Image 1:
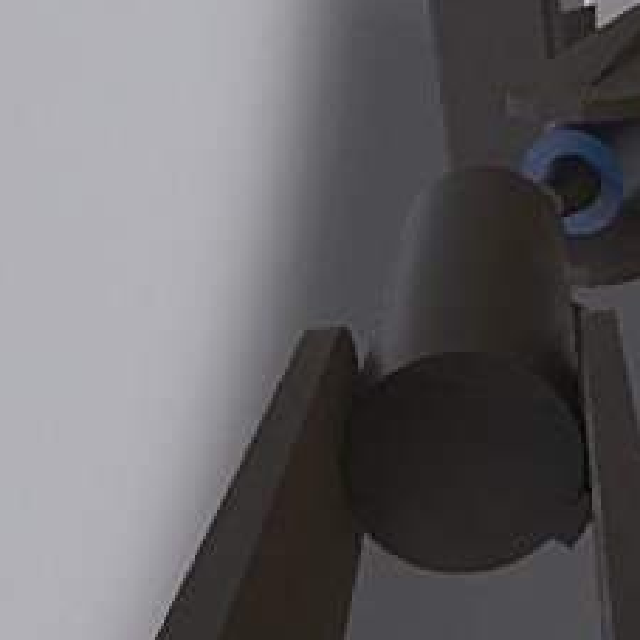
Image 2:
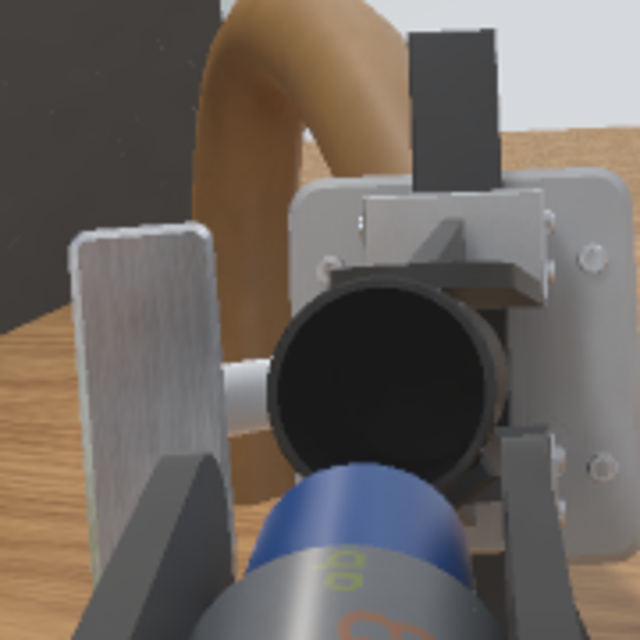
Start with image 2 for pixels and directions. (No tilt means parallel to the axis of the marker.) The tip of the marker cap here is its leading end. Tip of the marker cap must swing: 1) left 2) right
2
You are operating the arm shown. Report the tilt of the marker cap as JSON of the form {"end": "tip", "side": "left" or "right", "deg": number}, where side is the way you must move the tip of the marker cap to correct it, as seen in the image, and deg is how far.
{"end": "tip", "side": "right", "deg": 5}
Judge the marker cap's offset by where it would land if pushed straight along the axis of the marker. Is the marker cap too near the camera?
Yes
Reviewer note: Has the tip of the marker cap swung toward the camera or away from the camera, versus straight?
The tip has swung 20° toward the camera.
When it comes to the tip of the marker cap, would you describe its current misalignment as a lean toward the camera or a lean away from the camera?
Toward
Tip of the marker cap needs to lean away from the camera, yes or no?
Yes
